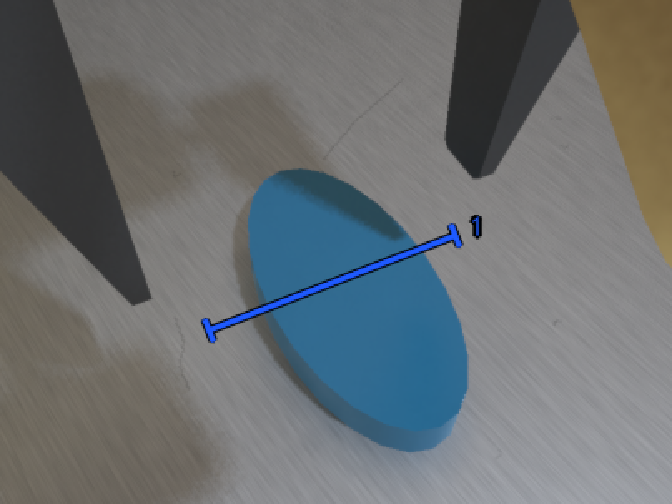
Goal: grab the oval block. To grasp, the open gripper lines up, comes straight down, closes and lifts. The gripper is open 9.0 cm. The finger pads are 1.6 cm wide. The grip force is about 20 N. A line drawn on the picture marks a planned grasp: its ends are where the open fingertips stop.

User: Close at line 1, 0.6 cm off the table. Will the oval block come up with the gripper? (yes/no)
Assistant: yes
